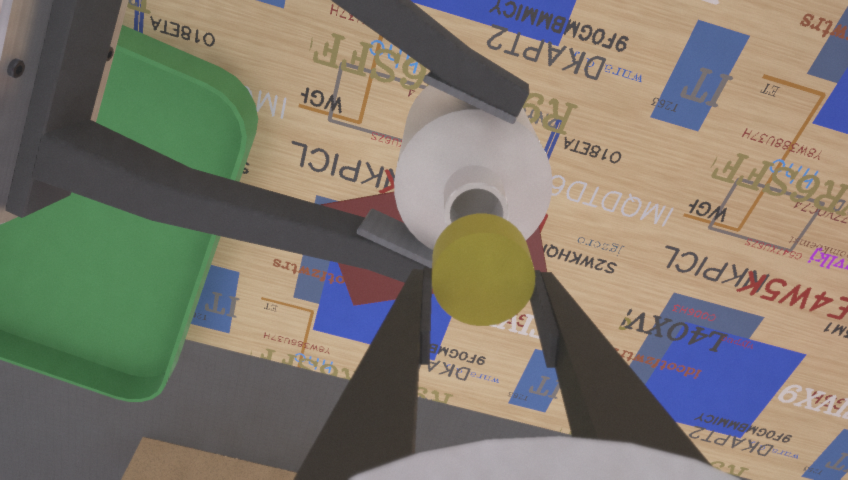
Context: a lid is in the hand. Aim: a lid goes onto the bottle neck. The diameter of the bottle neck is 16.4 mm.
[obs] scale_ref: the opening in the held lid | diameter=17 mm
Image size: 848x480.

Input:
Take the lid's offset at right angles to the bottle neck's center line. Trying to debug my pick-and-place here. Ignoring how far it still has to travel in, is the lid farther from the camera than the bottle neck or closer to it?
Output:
Farther
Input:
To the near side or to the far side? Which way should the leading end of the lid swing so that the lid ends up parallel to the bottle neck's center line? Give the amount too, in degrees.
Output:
0°
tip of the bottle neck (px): (476, 214)
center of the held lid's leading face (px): (480, 258)
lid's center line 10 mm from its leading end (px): (482, 277)
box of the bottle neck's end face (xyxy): [443, 182, 509, 244]
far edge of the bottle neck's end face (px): (480, 243)
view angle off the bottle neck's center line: 20°
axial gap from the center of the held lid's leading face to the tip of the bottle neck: 20.1 mm
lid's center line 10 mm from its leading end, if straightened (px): (482, 277)
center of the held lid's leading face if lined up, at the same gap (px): (480, 244)
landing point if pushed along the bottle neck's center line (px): (476, 226)
